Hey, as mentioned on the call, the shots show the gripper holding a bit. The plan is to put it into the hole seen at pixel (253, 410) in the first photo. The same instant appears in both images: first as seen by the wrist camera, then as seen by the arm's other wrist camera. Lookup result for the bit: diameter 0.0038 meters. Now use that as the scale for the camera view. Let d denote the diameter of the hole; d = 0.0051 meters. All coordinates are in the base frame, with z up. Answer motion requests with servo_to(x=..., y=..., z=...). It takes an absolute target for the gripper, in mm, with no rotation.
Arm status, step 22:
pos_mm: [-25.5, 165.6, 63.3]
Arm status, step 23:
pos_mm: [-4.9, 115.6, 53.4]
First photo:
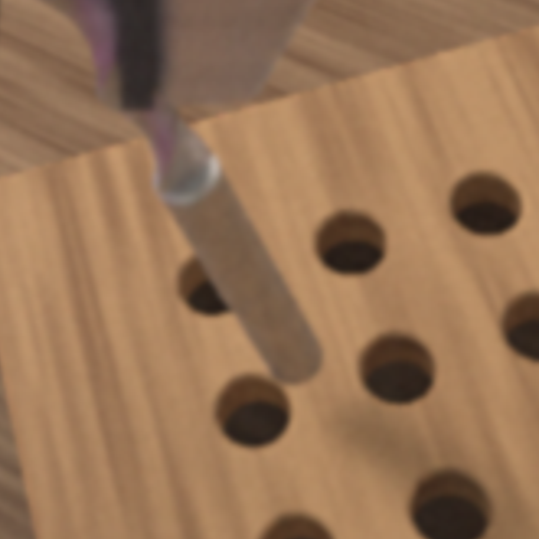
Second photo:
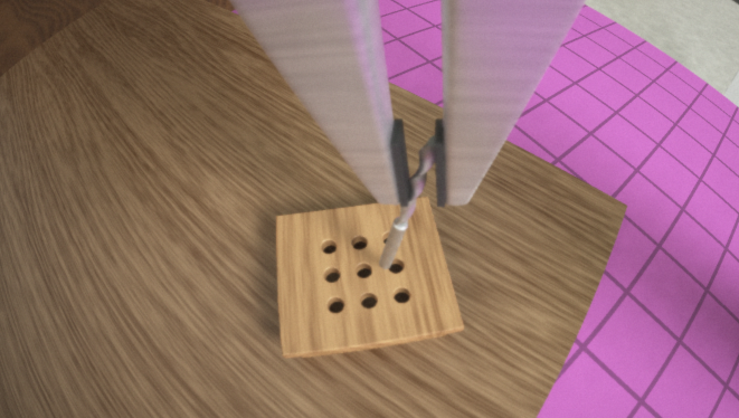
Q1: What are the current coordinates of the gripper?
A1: [-4.9, 115.6, 53.4]
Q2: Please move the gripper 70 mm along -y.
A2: servo_to(x=-4.9, y=45.6, z=53.4)
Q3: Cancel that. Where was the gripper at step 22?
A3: [-25.5, 165.6, 63.3]
